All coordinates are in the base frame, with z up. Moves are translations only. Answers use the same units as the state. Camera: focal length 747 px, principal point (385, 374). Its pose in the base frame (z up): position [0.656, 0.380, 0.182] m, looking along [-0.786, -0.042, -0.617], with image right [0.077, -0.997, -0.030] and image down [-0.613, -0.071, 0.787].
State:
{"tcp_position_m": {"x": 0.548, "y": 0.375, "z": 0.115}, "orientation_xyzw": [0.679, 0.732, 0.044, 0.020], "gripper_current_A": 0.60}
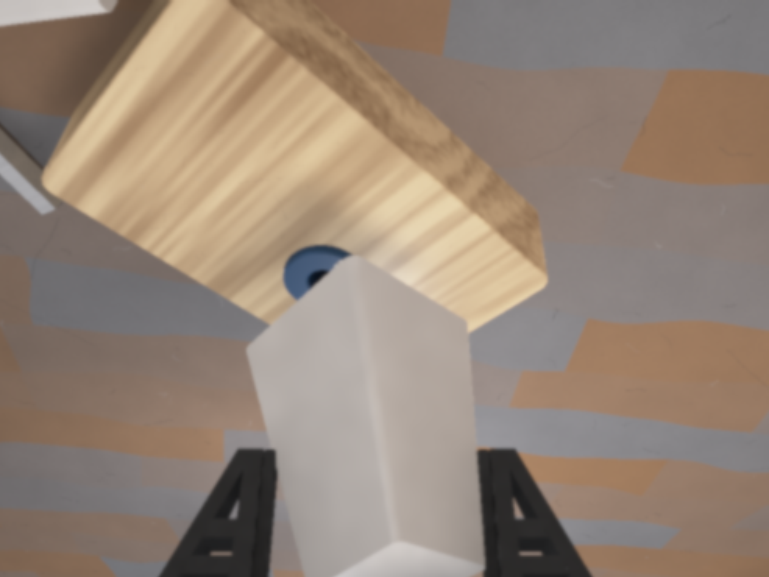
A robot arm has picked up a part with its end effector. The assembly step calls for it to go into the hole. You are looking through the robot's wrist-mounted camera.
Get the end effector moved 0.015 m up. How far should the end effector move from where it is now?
{"x": 0.000, "y": 0.000, "z": 0.015}
